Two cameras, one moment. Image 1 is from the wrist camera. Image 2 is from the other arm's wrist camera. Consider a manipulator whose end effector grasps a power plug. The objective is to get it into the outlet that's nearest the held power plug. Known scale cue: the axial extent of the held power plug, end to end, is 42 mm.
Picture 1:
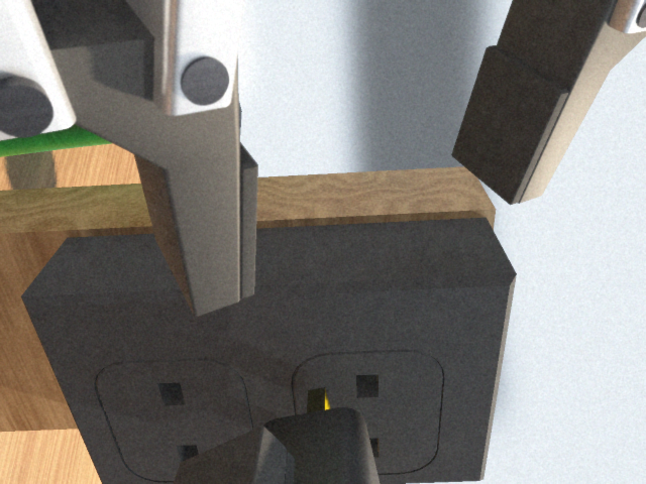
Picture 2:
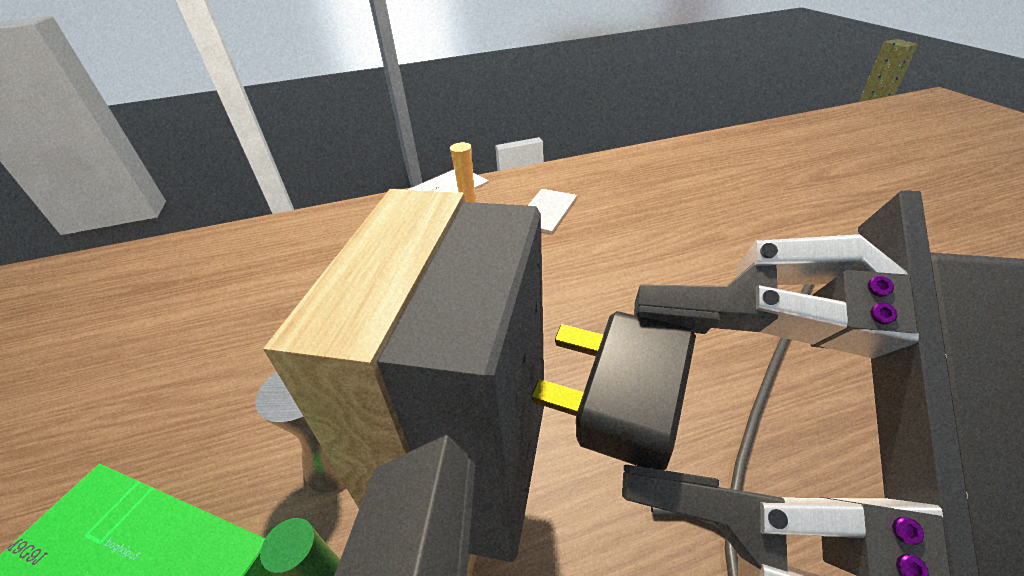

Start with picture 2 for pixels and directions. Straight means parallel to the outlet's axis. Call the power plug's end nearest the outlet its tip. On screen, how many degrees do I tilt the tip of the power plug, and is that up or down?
9°, down
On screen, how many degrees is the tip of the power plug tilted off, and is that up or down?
9°, up
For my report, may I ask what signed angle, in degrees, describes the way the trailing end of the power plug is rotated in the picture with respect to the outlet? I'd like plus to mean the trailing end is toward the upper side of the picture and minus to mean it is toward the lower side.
-9°
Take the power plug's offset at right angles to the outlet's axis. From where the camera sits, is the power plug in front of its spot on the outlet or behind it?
behind
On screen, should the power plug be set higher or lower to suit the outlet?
higher
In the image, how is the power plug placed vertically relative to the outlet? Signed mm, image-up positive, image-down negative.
-6.5 mm
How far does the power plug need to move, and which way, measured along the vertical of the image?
6.5 mm toward the top
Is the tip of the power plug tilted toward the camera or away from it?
away
